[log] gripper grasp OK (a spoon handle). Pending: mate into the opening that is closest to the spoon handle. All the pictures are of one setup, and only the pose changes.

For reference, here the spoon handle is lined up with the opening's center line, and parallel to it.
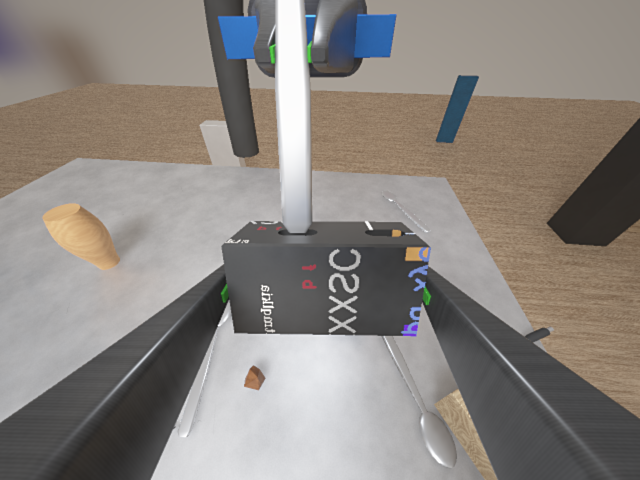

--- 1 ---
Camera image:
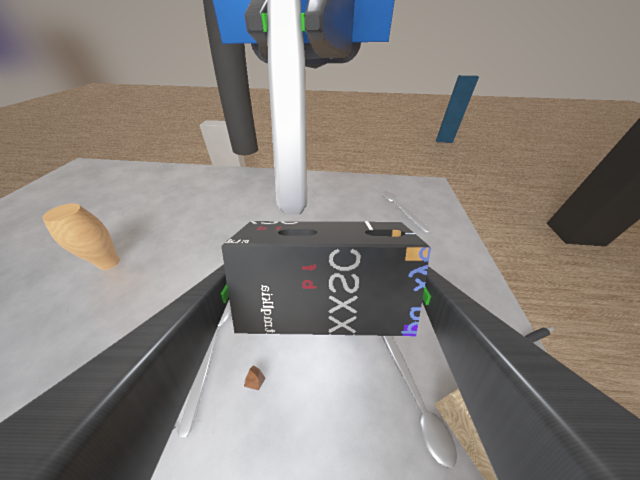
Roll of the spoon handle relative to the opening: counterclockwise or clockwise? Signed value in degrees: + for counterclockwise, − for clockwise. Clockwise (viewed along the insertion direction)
0

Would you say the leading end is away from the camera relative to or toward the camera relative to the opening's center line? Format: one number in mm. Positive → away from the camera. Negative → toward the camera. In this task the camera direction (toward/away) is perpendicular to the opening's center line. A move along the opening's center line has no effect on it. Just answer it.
-1

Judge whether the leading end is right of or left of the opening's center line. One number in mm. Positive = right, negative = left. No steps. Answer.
-2

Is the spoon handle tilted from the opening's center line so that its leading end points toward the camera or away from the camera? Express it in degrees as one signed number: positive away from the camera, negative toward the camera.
0
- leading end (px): (292, 213)

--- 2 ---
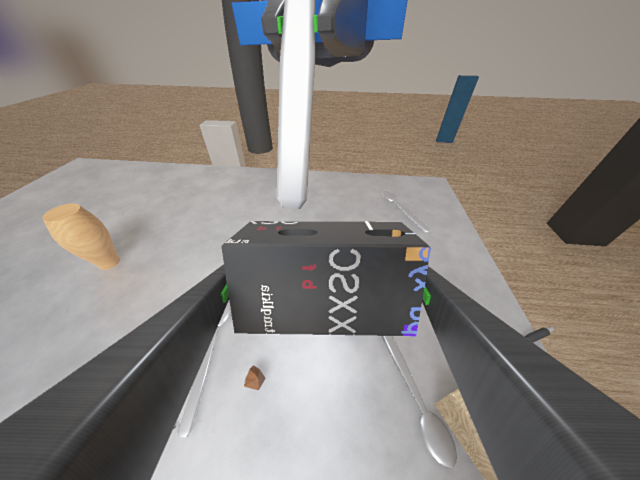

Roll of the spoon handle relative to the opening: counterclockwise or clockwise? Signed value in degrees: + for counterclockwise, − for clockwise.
-3

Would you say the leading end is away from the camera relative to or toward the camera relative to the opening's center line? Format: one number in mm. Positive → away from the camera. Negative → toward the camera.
+1

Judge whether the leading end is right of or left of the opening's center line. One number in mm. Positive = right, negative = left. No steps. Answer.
-2

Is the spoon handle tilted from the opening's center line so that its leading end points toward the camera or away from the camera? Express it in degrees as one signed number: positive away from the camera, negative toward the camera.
-3
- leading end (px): (291, 208)

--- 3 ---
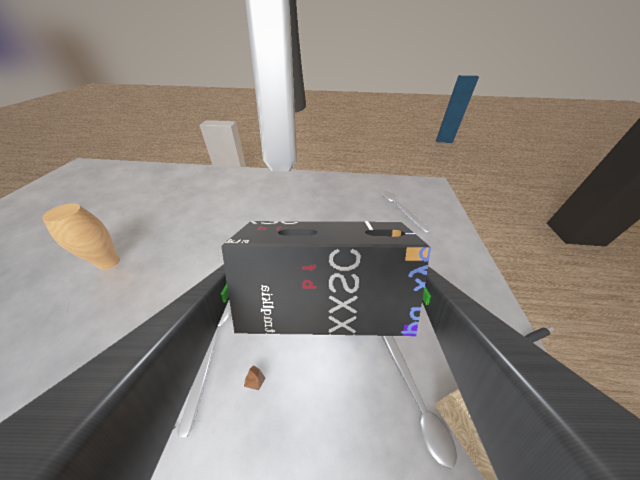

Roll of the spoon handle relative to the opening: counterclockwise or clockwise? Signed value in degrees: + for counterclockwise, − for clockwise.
-1

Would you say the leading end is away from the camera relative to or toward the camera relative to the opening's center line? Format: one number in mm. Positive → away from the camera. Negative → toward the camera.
-3

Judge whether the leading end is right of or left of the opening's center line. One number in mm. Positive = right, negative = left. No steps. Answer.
-6

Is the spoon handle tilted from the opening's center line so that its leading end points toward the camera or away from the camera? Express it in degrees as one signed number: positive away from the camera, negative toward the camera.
+8
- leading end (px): (281, 170)

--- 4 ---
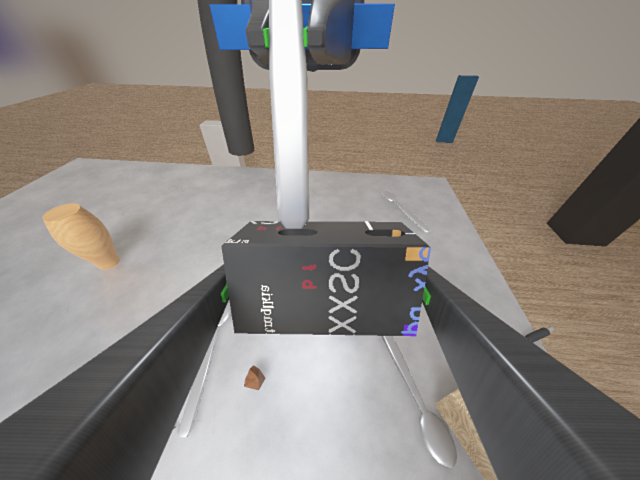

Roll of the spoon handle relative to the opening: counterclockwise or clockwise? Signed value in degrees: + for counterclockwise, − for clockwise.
+1

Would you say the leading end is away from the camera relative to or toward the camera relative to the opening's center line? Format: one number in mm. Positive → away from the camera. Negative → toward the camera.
-4

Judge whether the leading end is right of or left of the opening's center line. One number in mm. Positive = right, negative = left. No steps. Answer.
-1

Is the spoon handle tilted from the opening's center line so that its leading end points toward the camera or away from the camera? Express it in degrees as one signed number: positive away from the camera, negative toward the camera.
0
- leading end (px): (294, 227)

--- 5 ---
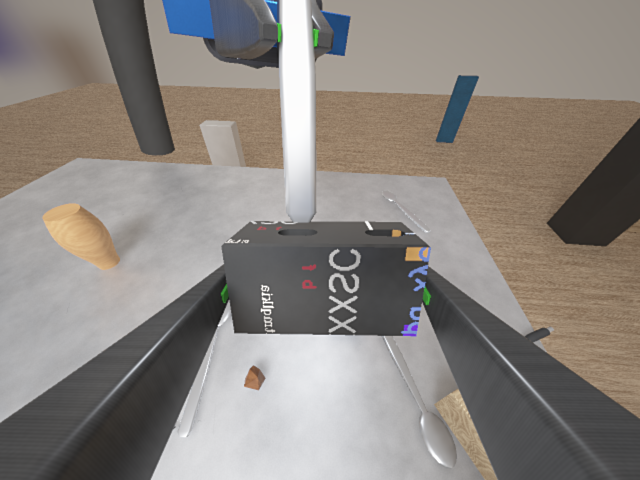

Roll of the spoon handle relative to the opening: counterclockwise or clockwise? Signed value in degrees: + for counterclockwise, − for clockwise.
0

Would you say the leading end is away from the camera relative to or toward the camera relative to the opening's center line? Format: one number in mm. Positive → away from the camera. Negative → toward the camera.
-1

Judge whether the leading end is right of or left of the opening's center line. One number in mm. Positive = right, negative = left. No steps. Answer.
+2

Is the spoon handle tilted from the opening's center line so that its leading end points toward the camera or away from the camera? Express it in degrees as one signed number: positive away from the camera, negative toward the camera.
0
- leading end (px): (301, 221)

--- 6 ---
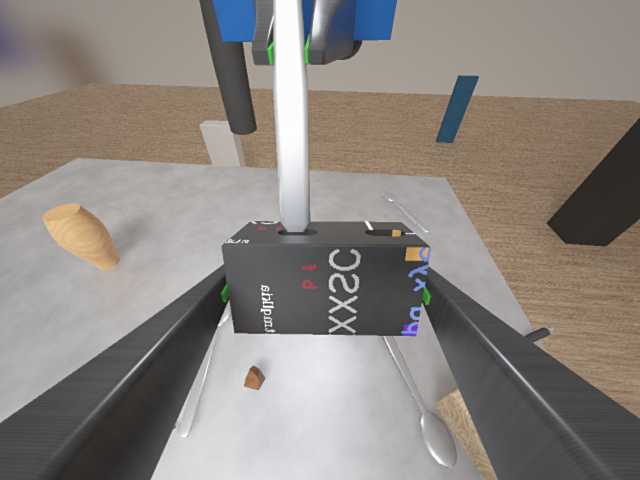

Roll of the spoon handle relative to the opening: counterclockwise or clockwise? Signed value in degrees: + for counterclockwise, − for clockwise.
0

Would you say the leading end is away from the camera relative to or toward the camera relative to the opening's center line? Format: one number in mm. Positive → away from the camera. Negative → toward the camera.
+1

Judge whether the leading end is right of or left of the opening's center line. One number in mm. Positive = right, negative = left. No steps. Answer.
-1

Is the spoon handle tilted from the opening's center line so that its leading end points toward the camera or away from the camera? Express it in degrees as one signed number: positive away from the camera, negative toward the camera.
0
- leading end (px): (295, 231)

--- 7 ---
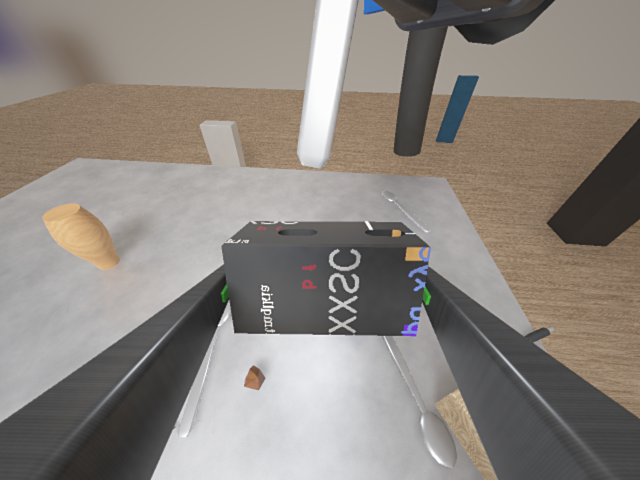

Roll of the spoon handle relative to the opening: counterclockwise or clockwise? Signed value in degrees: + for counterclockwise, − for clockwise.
-11

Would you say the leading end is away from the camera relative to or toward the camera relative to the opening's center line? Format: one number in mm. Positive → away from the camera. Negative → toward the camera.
-5

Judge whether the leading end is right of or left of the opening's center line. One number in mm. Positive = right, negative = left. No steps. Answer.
+6

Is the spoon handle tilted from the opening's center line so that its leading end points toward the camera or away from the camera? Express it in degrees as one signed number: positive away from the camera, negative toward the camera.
+2
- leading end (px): (311, 166)
